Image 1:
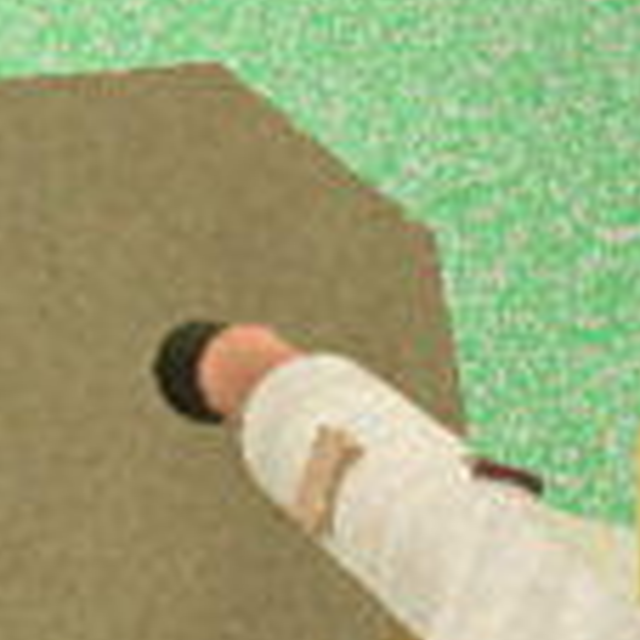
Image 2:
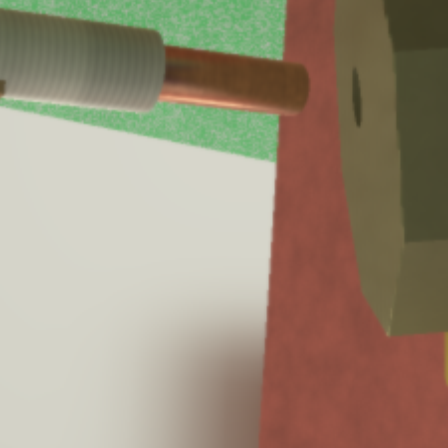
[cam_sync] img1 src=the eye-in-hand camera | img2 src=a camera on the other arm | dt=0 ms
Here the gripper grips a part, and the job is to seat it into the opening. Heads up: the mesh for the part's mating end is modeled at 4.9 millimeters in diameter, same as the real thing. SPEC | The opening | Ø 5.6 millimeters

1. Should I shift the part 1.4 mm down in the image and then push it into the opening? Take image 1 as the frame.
No. That move goes the wrong way. Tilt the part's tail end 3° right and 26° up in the image, pivoting on its tip. Shift the part 1.4 mm up in the image. Then slide it straight in.
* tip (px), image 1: (246, 371)
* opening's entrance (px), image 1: (205, 372)
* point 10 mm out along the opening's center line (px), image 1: (264, 321)
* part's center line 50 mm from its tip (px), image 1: (542, 622)
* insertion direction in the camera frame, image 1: [-0.26, 0.14, 0.95]
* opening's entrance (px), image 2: (356, 97)
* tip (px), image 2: (296, 89)
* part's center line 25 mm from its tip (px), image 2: (34, 57)
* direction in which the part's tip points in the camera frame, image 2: [0.89, 0.10, 0.45]
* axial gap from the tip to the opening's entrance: 5.6 mm
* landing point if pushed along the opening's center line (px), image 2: (357, 85)
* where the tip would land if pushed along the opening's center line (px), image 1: (214, 398)
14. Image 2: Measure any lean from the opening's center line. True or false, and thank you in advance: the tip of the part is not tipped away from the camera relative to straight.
False
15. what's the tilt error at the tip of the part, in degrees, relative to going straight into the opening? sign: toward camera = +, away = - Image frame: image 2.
-24°
